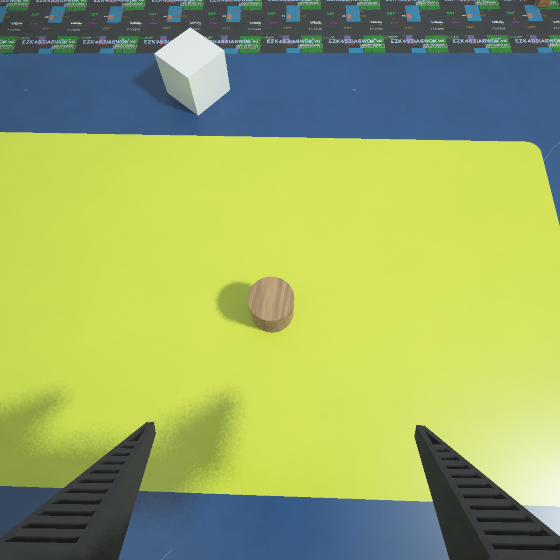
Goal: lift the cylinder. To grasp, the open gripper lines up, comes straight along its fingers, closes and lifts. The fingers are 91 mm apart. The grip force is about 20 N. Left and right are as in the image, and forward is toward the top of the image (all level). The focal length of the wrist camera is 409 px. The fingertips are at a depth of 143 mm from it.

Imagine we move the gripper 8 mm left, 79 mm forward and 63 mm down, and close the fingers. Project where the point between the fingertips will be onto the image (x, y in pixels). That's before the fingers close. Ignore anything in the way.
(269, 283)

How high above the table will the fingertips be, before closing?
28 mm

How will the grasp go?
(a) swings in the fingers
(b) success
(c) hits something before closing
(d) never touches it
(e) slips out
e

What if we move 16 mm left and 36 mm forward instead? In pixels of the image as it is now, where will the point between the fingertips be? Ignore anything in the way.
(242, 330)

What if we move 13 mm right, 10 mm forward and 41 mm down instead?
(313, 409)

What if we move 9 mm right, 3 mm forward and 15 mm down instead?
(307, 421)

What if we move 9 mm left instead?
(258, 429)

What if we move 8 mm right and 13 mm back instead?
(307, 468)

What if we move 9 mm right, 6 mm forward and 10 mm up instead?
(311, 410)

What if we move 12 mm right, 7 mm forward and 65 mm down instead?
(308, 417)

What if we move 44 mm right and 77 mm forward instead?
(389, 233)
